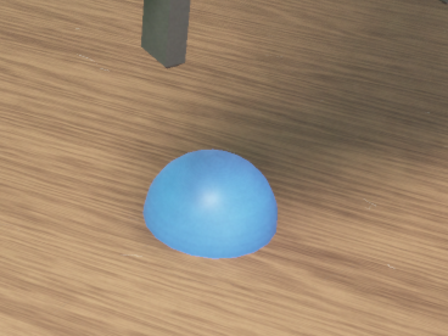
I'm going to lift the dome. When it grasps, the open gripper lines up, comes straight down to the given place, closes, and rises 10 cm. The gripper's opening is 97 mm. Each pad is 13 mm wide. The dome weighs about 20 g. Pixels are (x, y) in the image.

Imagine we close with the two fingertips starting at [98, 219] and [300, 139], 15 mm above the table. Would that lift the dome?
No.
